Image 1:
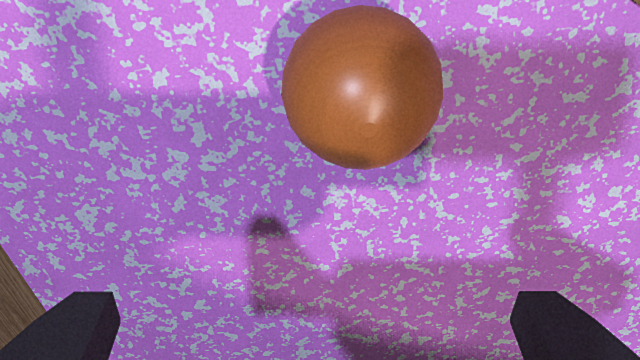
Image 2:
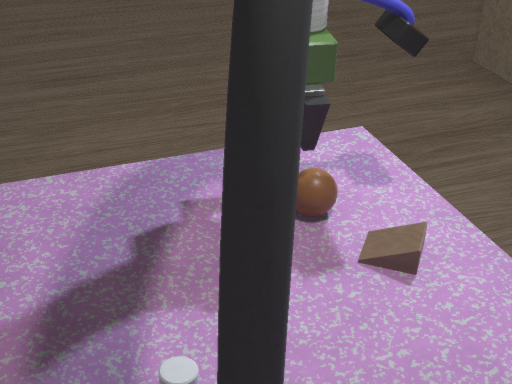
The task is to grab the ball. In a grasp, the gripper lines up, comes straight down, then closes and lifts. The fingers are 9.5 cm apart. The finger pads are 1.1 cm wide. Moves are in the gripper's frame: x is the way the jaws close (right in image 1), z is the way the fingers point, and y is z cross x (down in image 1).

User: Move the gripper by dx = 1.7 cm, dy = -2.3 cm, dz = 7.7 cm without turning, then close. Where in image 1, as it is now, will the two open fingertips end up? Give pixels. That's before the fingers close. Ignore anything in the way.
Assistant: [221, 76] and [506, 79]

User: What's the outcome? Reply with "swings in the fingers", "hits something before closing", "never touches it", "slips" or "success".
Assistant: success

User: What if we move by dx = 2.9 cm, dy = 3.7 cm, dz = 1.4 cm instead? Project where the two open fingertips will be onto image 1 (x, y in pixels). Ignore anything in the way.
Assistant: [252, 352] and [565, 350]

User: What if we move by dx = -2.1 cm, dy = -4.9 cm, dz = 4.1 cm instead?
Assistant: [37, 41] and [423, 46]
